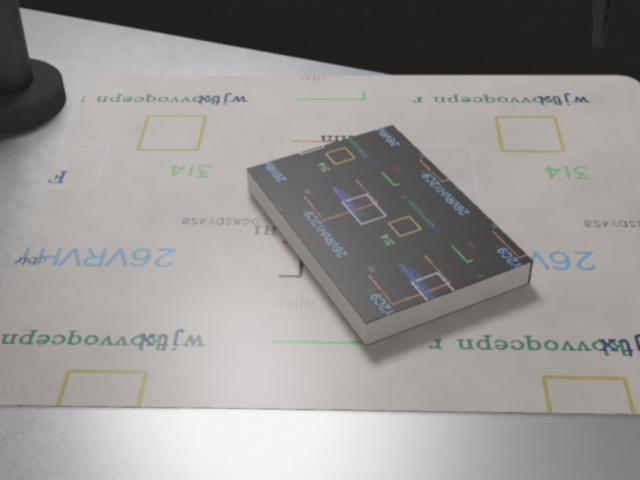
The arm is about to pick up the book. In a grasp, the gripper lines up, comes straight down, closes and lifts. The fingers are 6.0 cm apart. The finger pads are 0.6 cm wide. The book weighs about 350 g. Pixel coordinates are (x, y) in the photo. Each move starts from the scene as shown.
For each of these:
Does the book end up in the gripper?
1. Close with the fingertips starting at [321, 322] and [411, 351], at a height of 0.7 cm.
No
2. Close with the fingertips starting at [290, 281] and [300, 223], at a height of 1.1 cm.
No
